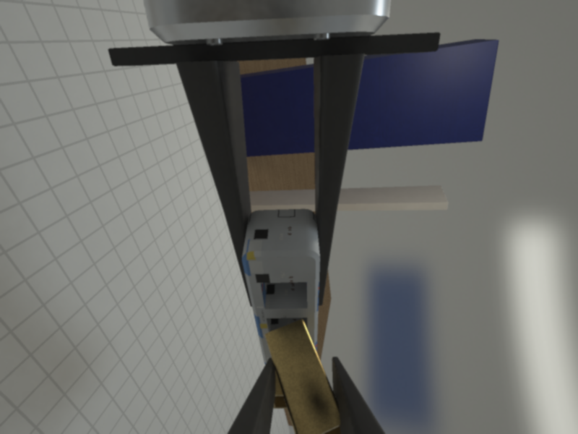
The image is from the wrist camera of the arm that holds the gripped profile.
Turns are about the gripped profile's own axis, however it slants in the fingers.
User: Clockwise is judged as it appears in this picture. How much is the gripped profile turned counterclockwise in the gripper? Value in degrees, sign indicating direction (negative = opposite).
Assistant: 6
